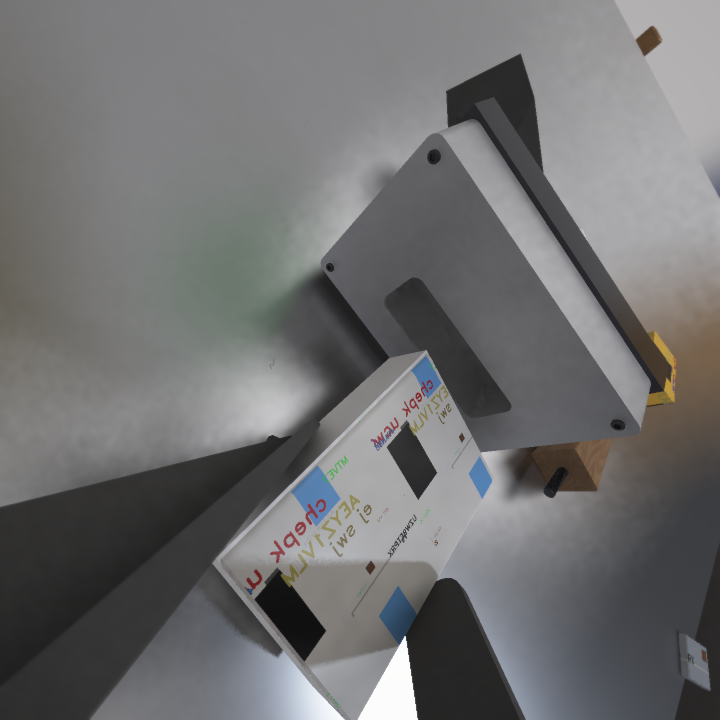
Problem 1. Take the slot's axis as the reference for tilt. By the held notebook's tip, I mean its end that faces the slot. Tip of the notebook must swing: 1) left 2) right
1
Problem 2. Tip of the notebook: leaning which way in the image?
Right
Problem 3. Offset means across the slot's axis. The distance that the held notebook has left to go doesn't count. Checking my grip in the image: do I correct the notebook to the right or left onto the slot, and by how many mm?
Left, 15.8 mm
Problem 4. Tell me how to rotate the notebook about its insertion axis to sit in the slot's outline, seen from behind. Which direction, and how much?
Counterclockwise, 10 degrees
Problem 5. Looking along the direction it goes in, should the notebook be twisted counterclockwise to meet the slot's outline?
Yes.
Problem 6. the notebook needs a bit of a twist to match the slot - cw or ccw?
ccw
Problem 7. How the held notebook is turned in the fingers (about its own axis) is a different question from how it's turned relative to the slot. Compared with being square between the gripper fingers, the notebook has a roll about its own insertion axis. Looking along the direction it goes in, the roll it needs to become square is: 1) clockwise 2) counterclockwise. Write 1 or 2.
2
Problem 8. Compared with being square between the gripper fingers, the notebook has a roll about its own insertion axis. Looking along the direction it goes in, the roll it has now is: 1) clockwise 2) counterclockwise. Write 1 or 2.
1
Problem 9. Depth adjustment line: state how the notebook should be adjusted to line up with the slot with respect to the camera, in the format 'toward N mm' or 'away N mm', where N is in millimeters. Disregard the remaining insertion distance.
toward 19.2 mm
